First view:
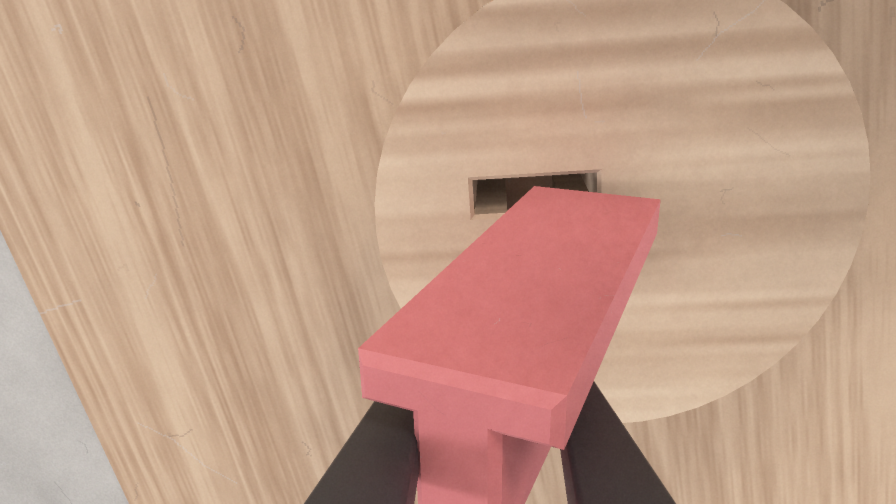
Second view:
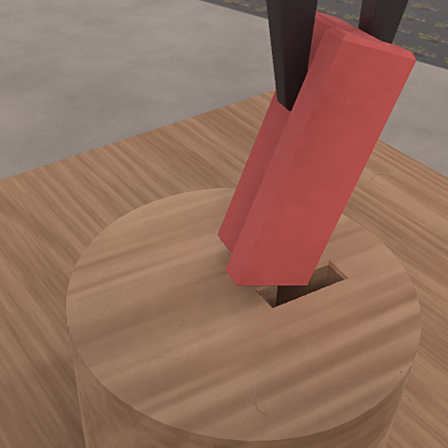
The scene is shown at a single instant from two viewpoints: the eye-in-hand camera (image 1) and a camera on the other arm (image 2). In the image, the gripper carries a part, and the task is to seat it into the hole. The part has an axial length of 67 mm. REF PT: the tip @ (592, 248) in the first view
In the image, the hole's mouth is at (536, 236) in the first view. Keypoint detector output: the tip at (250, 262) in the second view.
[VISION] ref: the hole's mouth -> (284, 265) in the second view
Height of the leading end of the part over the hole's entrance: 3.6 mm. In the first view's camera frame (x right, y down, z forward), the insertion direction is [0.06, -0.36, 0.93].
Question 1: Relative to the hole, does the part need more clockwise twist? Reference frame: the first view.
No.
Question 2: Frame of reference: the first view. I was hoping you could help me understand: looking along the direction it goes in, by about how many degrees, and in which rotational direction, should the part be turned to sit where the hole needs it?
4° counterclockwise
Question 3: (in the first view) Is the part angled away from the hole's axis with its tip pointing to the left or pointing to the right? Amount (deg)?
right, 20°
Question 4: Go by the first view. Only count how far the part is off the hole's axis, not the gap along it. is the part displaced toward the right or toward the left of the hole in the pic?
toward the right
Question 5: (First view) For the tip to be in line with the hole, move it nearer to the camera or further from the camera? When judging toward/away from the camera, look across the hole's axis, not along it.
nearer
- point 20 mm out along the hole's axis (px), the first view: (543, 275)
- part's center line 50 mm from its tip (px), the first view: (506, 384)
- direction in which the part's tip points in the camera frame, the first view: [0.41, -0.36, 0.84]
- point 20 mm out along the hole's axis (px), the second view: (291, 208)
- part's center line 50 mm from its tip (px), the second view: (322, 95)
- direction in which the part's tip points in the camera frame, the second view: [-0.33, 0.85, 0.41]
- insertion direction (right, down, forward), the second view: [-0.03, 0.81, 0.59]
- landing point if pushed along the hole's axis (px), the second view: (249, 272)
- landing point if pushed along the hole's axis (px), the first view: (590, 242)
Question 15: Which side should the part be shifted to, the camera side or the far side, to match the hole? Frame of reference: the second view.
The far side, 4.8 mm.
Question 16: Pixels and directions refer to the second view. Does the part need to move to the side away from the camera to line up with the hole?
Yes
